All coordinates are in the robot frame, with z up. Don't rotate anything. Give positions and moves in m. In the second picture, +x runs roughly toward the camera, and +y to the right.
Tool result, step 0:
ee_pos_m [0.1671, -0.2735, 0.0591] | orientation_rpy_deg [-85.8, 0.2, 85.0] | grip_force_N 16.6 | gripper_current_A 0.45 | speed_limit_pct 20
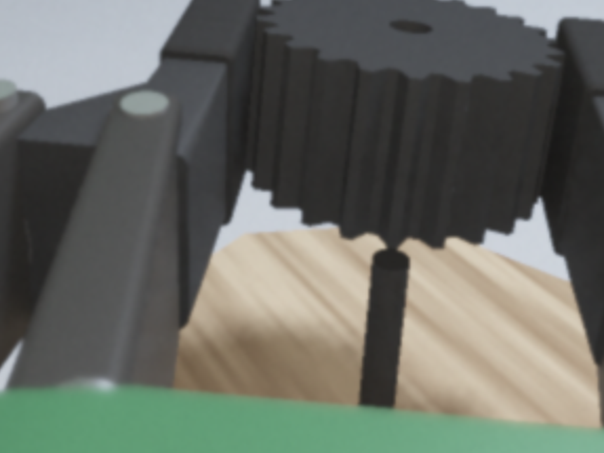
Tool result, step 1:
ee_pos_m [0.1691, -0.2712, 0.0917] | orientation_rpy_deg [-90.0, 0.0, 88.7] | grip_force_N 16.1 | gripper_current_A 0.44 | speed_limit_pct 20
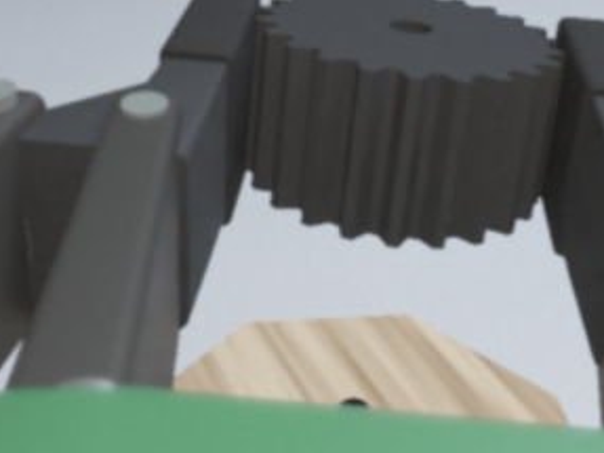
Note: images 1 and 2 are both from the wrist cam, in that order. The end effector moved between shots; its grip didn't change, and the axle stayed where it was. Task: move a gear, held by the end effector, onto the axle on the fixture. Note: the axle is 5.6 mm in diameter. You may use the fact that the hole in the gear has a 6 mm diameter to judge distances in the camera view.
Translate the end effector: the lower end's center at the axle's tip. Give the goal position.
[0.1710, -0.2733, 0.0474]
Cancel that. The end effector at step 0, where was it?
[0.1671, -0.2735, 0.0591]
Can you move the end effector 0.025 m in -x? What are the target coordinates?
[0.1441, -0.2712, 0.0917]
